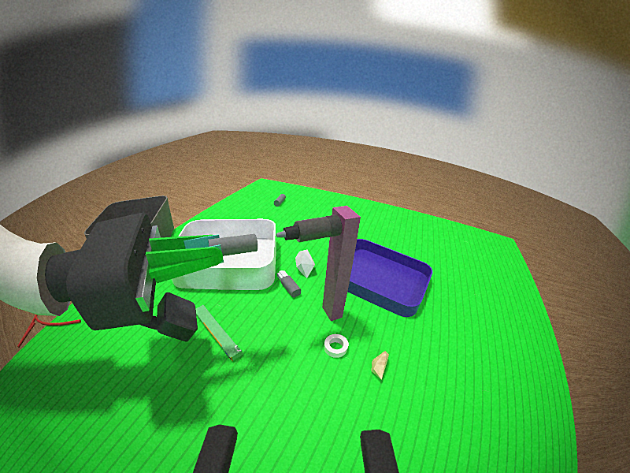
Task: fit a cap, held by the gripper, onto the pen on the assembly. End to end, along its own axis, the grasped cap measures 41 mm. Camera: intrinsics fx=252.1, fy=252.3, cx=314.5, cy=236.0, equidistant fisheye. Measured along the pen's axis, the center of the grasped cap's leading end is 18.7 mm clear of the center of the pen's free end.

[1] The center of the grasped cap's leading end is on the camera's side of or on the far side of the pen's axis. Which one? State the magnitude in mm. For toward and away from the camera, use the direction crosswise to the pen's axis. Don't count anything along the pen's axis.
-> Hard to tell from this view: somewhere between 6 mm to the camera's side and 11 mm to the far side. I'd look again from closer, or from another side.
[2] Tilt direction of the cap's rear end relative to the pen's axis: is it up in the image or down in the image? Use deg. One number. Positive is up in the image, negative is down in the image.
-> 3
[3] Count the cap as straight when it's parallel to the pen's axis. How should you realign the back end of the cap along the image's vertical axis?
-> Tilt it down
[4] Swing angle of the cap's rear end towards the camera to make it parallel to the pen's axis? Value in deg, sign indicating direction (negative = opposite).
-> -5
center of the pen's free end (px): [276, 235]
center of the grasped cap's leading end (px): [255, 242]
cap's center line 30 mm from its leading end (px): [222, 246]
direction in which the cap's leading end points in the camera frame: [0.89, -0.12, 0.44]
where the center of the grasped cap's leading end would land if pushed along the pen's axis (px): [275, 238]
